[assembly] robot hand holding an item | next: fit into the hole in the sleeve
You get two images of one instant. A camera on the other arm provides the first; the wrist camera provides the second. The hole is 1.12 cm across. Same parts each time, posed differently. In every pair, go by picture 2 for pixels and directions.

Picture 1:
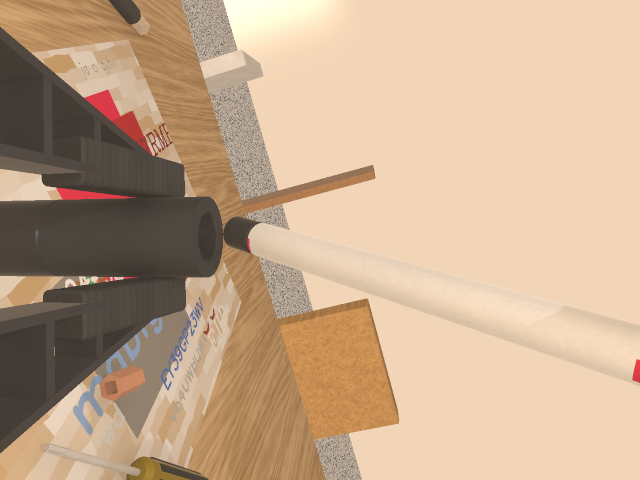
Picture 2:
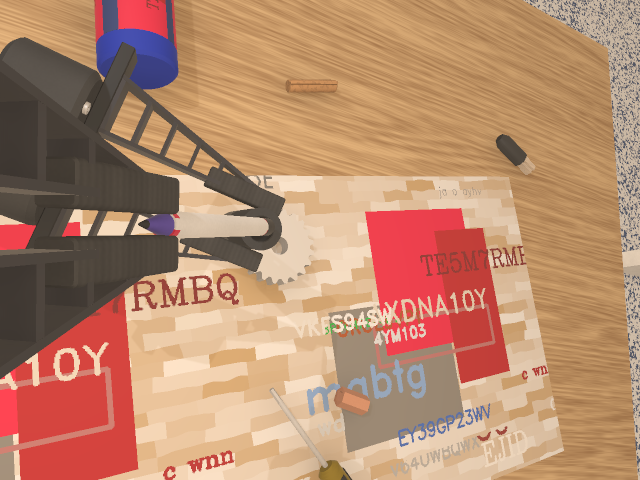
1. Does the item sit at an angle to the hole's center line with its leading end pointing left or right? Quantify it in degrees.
33° right
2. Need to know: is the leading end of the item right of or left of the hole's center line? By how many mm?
1 mm right
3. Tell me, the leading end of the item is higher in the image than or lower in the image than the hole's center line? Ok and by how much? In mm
1 mm higher
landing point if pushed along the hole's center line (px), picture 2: [263, 226]

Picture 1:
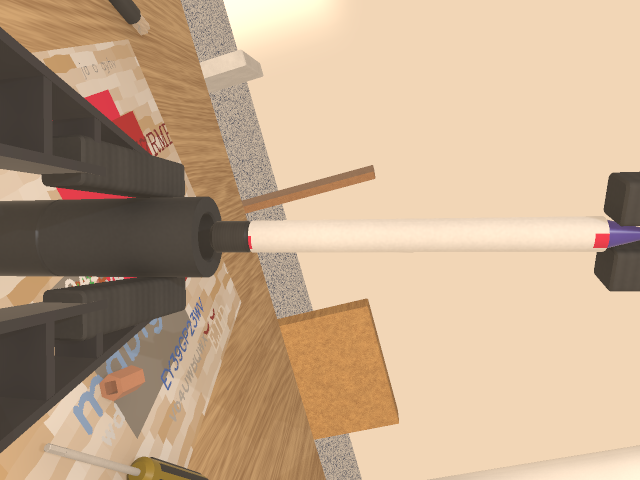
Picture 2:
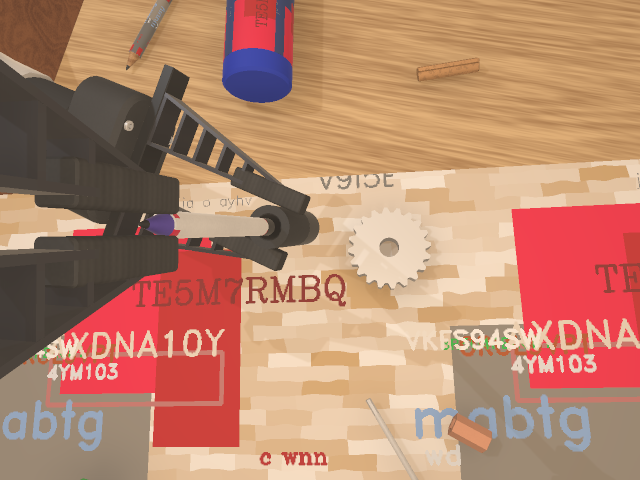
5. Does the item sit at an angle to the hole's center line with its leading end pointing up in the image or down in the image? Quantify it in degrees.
0°
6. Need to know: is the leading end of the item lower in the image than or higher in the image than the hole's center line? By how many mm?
0 mm
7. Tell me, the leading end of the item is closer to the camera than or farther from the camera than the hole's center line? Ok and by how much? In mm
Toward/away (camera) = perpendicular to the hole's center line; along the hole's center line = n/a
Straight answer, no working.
0 mm
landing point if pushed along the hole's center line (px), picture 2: [268, 226]

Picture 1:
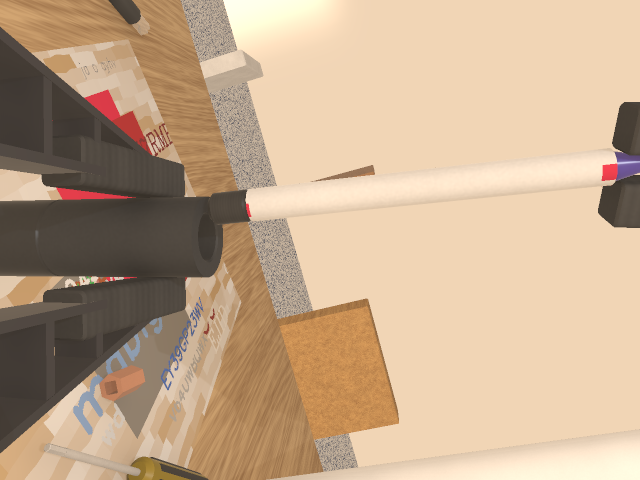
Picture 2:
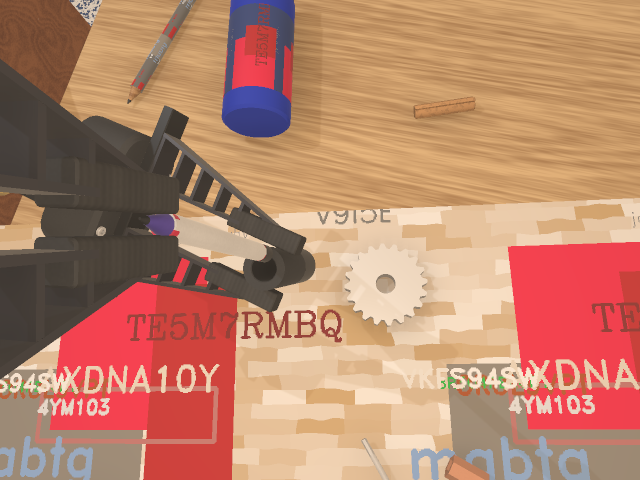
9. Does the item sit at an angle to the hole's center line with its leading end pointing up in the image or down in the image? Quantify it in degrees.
5° down
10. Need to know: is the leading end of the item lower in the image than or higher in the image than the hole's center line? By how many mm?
6 mm higher
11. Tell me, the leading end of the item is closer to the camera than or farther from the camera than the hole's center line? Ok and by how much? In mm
2 mm closer
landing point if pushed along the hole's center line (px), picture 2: [266, 253]

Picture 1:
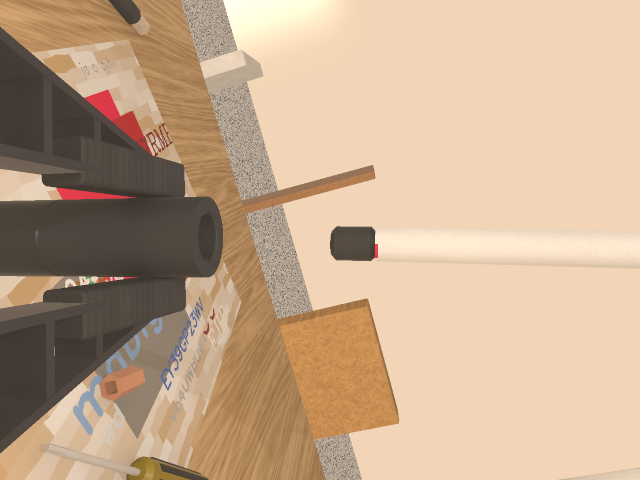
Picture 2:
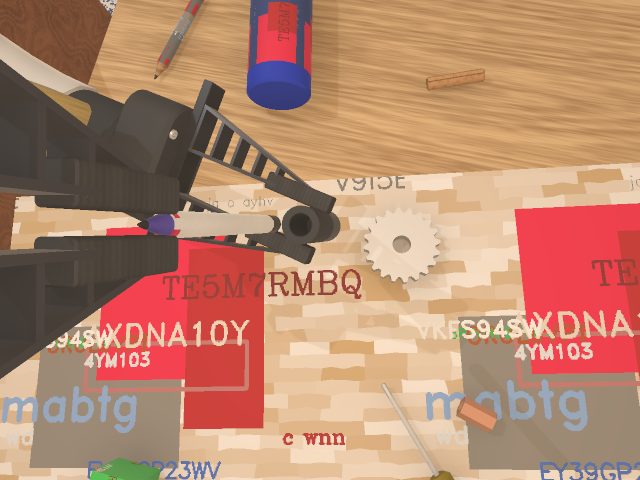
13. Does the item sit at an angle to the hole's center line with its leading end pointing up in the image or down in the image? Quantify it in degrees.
1° up
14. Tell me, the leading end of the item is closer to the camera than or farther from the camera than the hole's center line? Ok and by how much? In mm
4 mm farther
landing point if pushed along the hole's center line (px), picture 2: [292, 224]
